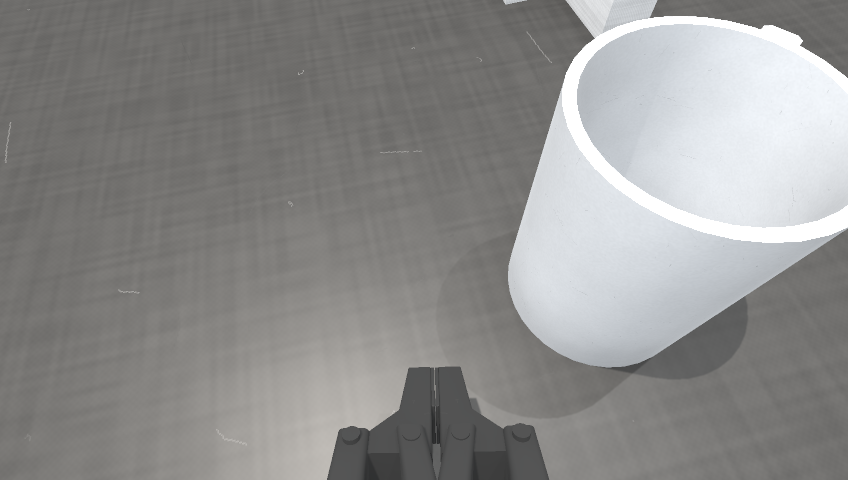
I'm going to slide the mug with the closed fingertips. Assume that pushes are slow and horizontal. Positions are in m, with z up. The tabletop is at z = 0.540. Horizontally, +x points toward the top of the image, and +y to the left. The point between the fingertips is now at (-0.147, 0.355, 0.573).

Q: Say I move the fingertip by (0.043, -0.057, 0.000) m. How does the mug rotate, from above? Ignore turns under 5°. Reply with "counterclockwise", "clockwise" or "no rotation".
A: no rotation

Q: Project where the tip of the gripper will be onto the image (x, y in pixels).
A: (591, 262)

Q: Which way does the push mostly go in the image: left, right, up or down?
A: right

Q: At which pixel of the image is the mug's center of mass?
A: (640, 218)

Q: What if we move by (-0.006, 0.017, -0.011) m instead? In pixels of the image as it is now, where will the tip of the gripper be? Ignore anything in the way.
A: (384, 411)

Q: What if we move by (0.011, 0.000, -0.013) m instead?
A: (434, 361)

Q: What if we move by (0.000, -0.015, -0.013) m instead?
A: (480, 393)
